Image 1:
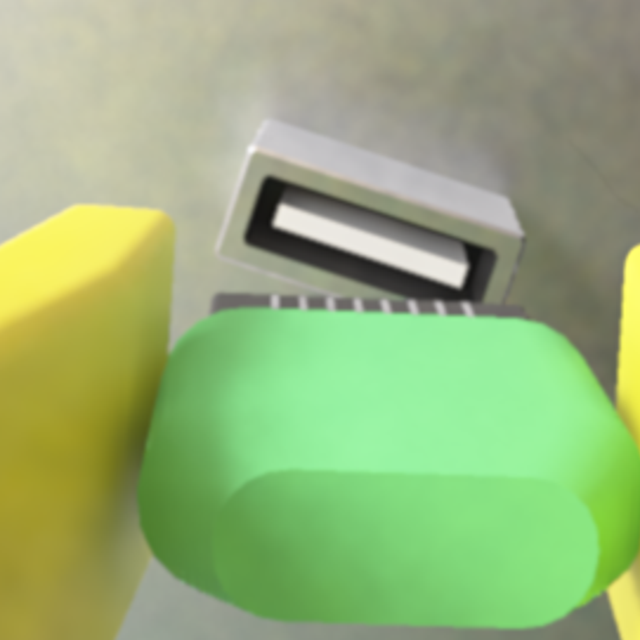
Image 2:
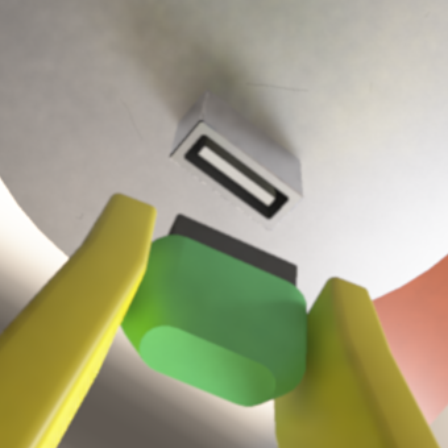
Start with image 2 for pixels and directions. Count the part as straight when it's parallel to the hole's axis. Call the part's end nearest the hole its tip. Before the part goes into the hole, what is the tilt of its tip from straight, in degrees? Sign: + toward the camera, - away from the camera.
-3°
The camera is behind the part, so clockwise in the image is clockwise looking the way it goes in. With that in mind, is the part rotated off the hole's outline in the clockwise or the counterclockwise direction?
It's rotated off in the counterclockwise direction.
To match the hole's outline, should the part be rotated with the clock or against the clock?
with
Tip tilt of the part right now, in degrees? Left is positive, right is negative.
-4°
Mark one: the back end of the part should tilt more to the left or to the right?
right
